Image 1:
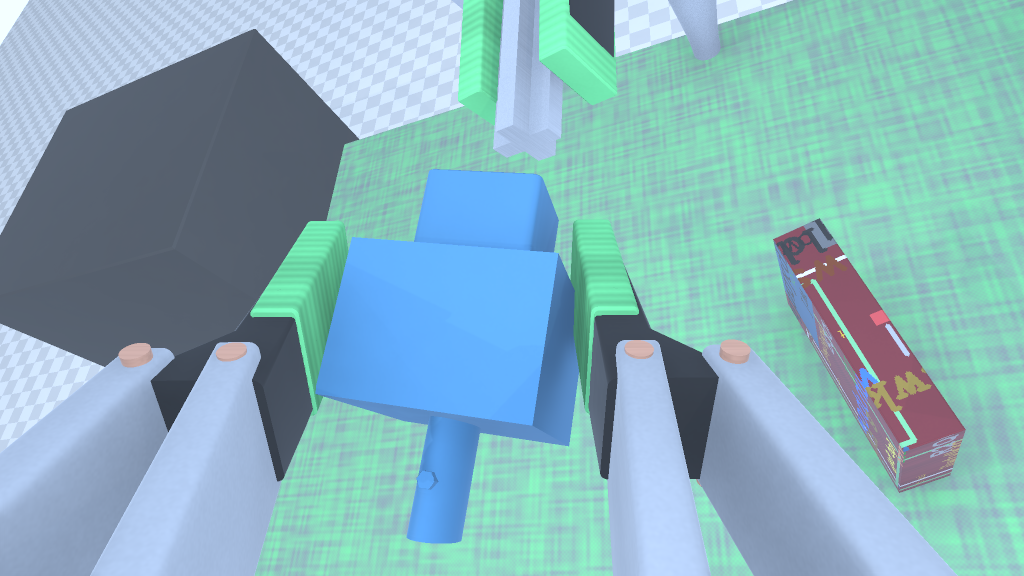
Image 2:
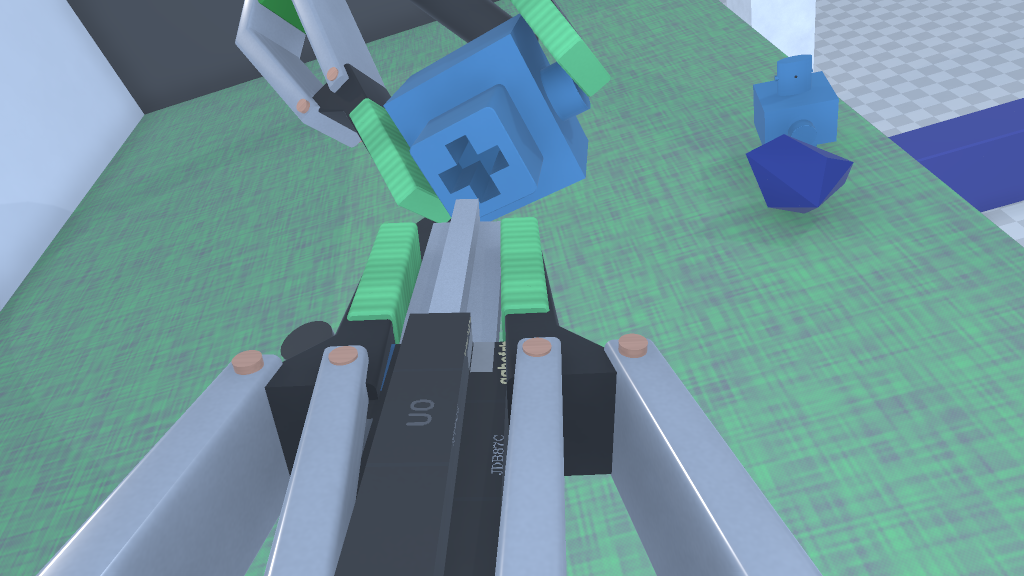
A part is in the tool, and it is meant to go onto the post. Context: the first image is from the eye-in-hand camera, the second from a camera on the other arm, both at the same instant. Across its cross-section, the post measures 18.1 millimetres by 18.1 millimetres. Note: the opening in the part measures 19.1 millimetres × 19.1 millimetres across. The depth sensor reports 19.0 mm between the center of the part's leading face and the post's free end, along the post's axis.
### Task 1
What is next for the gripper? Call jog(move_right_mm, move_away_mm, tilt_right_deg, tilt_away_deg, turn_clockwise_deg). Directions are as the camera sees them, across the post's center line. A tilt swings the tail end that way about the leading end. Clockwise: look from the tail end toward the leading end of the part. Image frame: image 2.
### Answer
jog(2.1, 9.5, -5, 4, -27)
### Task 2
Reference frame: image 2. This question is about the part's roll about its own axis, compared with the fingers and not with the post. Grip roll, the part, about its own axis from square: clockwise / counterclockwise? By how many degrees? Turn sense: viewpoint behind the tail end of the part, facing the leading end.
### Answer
Counterclockwise, 13°
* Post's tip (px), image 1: [526, 143]
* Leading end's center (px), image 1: [497, 196]
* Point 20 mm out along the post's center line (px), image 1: [522, 214]
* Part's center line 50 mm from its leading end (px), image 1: [459, 403]
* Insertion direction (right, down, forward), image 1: [0.05, -0.95, 0.30]
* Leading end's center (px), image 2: [473, 170]
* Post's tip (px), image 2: [469, 232]
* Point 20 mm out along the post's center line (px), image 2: [475, 201]
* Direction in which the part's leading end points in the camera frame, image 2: [-0.12, 0.54, -0.83]
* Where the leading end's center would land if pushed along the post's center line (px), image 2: [467, 196]
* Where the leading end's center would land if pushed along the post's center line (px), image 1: [501, 127]
